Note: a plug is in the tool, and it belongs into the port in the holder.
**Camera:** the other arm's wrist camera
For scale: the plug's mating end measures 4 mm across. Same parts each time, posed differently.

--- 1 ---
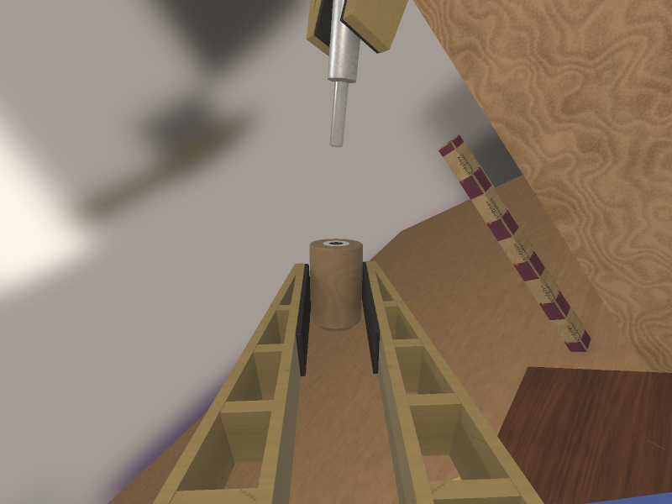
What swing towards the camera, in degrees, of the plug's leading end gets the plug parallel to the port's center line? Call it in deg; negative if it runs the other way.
6
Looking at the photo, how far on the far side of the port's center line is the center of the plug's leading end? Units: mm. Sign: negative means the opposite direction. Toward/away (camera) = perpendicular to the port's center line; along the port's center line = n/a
-1.2
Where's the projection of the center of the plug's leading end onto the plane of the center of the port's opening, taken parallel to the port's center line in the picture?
(335, 244)

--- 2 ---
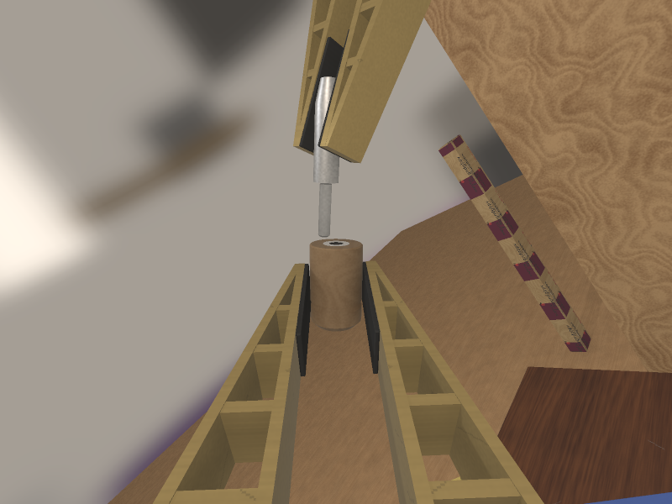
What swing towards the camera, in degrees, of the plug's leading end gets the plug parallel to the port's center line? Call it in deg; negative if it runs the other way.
3
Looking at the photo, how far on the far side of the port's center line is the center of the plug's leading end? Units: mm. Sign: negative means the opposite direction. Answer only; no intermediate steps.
5.0
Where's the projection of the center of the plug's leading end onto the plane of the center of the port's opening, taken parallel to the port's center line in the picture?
(324, 240)

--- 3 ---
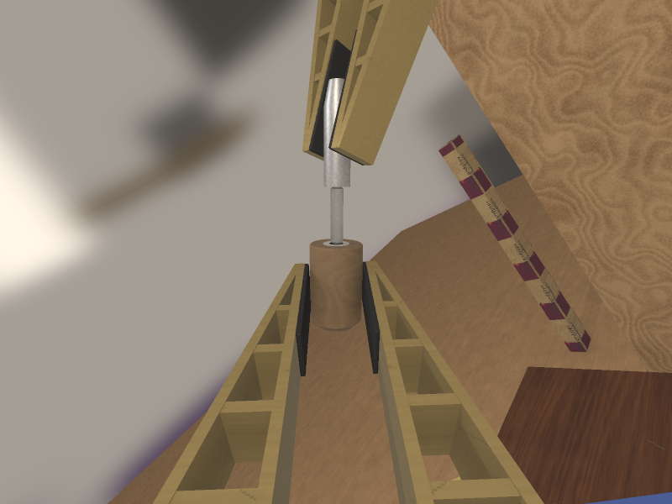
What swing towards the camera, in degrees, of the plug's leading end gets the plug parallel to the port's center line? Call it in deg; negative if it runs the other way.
0
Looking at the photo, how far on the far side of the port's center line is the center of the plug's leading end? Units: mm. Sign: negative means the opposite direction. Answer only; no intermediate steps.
-0.3
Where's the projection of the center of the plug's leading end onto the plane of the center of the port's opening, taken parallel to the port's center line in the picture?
(336, 243)

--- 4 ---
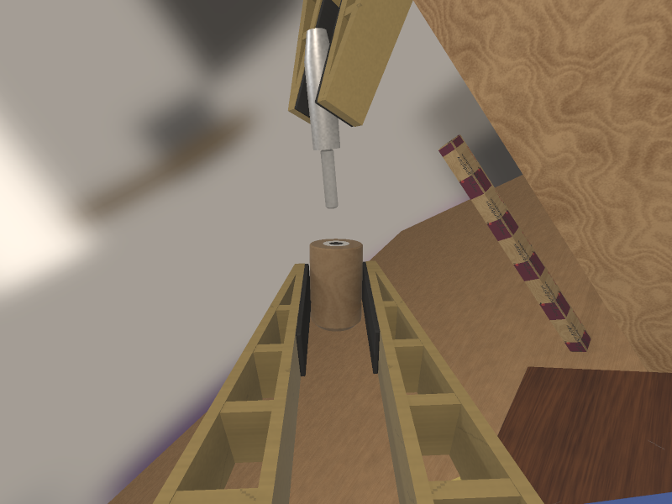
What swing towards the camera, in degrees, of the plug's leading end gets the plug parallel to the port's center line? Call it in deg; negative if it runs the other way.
7
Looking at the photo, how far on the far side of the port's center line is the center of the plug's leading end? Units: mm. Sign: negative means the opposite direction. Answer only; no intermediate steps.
0.6
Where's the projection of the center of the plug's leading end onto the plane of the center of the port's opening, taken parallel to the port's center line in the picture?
(332, 243)

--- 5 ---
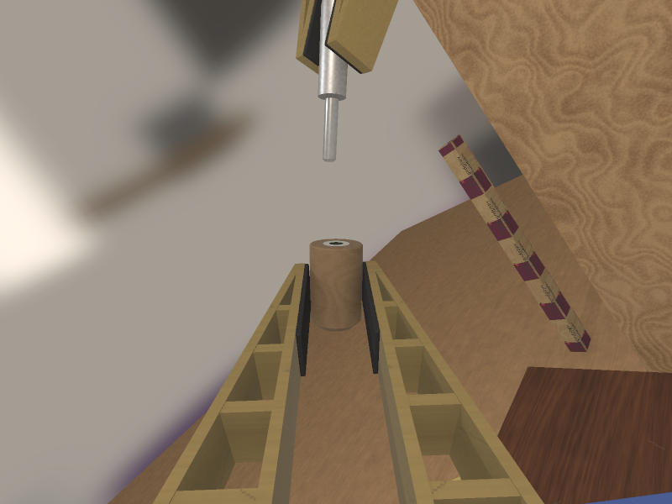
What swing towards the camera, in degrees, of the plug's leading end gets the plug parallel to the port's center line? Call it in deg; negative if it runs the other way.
-1
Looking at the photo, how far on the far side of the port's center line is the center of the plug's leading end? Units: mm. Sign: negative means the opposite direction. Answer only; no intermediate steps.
-1.8
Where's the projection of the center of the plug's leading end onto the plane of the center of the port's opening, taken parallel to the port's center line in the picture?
(329, 244)

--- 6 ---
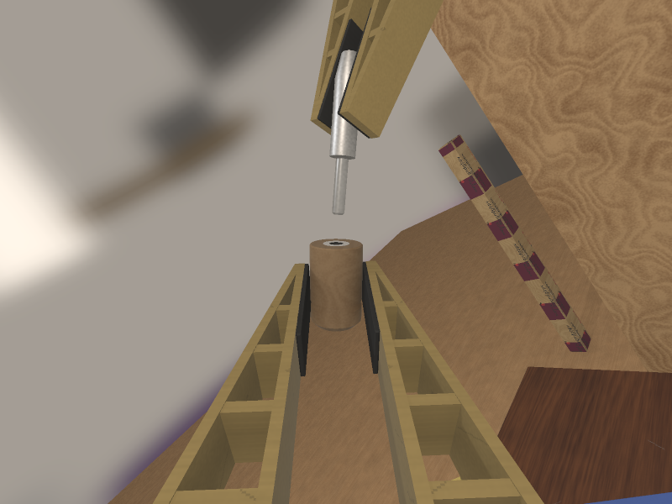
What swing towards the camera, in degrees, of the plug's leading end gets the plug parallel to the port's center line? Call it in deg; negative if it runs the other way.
-5
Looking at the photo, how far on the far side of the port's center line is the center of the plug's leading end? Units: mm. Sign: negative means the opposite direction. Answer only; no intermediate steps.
1.0
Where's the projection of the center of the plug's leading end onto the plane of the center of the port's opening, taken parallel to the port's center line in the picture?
(337, 242)

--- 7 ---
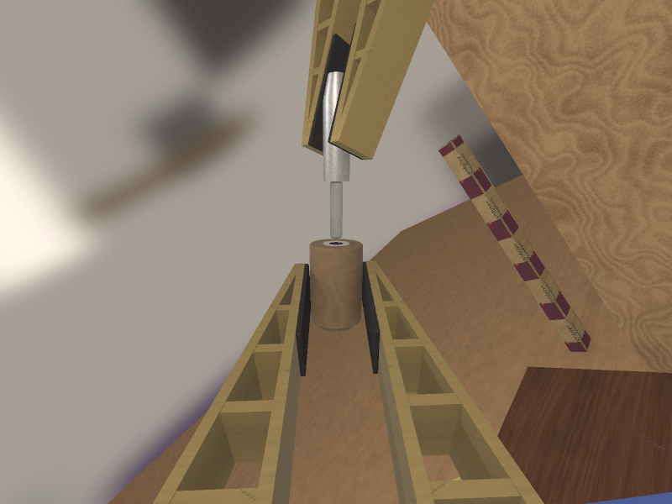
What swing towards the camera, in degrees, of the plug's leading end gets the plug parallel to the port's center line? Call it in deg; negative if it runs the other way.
0
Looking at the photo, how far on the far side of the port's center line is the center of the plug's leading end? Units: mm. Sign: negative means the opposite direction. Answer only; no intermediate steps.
0.0
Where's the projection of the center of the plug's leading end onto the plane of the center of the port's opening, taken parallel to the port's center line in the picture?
(336, 243)

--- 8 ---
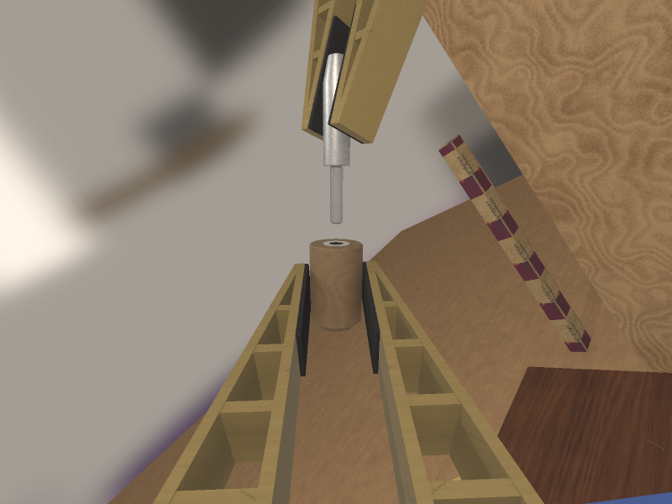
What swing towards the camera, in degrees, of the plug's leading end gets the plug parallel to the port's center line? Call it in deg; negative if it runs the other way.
0
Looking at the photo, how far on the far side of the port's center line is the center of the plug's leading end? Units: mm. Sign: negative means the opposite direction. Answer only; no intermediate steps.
0.0
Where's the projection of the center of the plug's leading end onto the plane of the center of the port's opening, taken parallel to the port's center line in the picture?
(336, 243)
